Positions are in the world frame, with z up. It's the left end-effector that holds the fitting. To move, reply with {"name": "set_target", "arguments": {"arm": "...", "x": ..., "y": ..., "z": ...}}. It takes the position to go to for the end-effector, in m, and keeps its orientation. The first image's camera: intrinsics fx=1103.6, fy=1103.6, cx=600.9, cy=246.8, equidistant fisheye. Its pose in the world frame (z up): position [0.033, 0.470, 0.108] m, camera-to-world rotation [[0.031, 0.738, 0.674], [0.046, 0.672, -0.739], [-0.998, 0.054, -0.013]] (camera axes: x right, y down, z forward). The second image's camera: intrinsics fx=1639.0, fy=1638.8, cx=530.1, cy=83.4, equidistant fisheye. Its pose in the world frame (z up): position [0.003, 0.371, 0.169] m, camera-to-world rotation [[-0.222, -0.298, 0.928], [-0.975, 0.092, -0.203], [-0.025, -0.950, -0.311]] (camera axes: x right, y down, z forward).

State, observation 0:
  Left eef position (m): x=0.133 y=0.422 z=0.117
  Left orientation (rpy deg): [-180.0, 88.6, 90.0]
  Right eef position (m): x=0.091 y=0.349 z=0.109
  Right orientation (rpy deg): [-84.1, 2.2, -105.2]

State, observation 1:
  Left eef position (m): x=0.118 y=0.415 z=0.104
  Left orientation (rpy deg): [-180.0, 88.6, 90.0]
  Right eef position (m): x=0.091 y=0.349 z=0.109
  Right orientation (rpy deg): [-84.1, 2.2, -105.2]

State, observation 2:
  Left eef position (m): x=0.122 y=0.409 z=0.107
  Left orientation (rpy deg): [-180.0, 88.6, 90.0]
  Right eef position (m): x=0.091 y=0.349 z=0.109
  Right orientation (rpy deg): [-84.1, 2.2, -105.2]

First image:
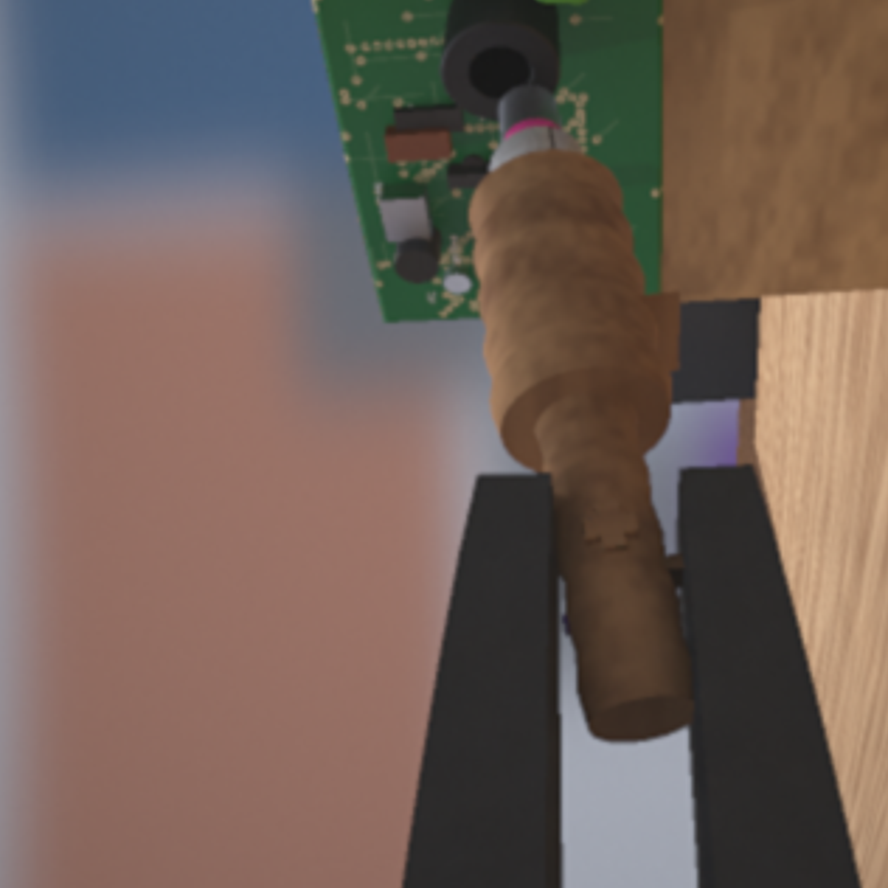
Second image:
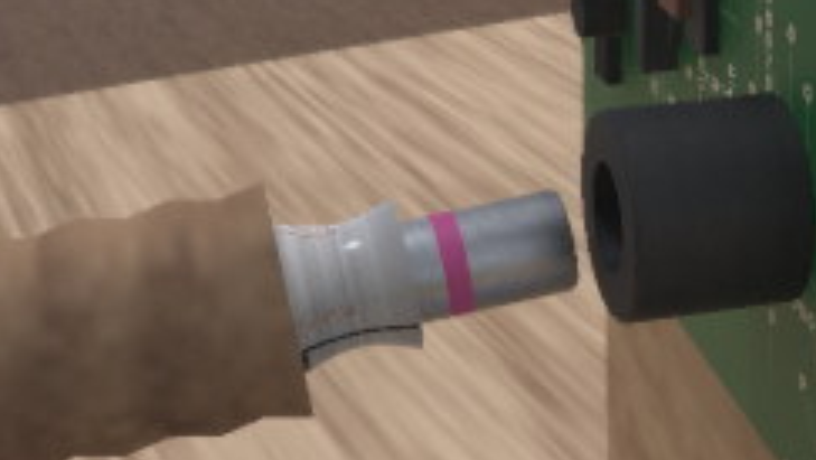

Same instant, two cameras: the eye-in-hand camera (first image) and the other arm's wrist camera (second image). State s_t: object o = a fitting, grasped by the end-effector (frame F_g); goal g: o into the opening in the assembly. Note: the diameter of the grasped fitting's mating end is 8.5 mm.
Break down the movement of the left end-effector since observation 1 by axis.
x=0.004 y=-0.006 z=0.003
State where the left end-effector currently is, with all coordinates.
x=0.122 y=0.409 z=0.107
